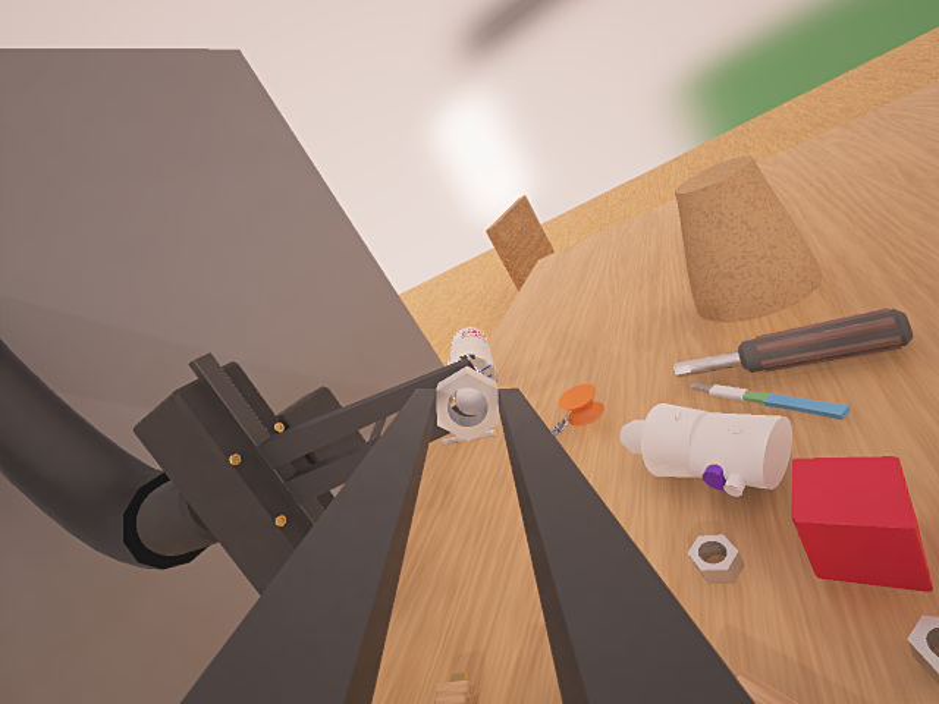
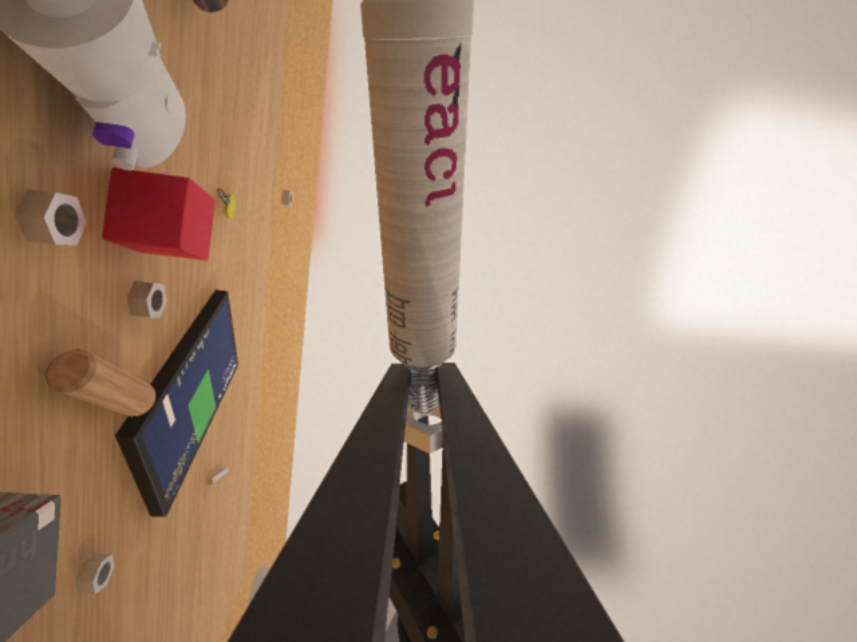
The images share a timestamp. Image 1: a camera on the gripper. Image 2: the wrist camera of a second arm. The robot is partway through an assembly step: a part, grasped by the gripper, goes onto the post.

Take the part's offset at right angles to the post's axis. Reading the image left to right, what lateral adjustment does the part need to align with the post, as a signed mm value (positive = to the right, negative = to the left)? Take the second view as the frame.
-1.7 mm

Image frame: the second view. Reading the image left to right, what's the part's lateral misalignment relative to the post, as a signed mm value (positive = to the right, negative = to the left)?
+1.7 mm
